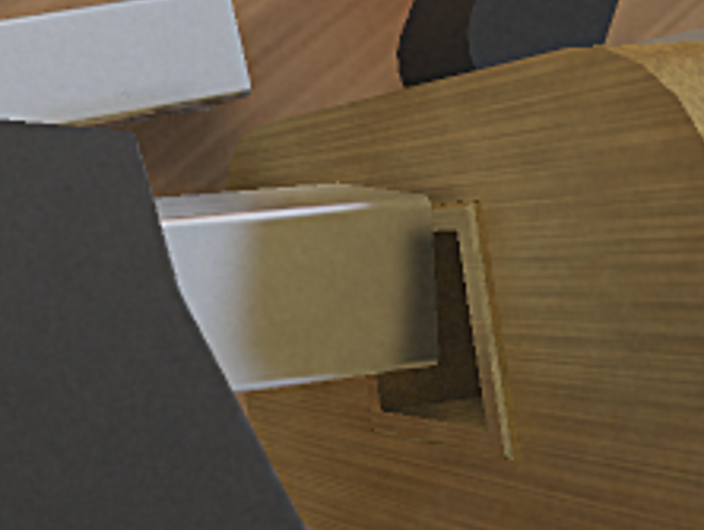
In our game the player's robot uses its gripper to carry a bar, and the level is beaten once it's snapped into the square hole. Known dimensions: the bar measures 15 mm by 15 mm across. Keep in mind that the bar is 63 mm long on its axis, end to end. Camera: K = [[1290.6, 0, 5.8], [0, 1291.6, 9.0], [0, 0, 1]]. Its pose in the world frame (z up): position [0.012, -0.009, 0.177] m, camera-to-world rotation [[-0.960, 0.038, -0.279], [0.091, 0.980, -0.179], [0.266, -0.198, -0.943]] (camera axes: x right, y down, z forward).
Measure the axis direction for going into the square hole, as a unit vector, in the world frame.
[-1.00, 0.00, 0.00]

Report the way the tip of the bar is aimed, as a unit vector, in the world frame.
[-1.00, 0.00, -0.08]

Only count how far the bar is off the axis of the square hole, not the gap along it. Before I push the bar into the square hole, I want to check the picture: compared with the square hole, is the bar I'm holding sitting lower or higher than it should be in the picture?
higher

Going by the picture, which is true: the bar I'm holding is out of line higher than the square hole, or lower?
higher

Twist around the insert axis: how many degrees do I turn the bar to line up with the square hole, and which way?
9°, counterclockwise

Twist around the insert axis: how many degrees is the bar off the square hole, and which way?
9°, clockwise

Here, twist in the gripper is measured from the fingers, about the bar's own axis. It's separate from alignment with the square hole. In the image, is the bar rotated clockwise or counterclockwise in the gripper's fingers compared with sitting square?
counterclockwise

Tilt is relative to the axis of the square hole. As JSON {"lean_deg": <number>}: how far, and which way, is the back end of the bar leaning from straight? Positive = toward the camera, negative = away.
{"lean_deg": 5}

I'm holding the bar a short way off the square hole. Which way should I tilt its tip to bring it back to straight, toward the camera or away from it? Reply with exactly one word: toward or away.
toward

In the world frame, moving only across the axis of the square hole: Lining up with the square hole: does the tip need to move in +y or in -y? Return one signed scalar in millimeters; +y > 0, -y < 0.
5

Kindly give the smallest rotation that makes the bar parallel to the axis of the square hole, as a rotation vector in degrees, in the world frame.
[0, 5, 0]

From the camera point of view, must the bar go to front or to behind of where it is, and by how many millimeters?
To front, 3 mm

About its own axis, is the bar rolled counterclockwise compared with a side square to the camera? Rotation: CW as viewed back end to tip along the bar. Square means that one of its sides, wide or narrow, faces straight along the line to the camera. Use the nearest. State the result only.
No

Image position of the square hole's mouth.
(416, 325)

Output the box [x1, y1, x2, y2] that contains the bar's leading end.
[330, 182, 439, 367]

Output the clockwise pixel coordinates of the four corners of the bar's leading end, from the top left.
(330, 182), (431, 195), (439, 367), (337, 335)

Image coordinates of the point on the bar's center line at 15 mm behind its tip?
(241, 285)

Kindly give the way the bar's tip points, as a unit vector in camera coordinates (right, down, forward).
[0.94, -0.02, 0.35]

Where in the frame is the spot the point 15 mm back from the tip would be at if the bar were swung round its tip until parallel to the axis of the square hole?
(235, 285)

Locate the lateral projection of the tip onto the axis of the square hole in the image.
(408, 326)

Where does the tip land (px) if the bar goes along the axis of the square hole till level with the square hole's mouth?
(389, 268)
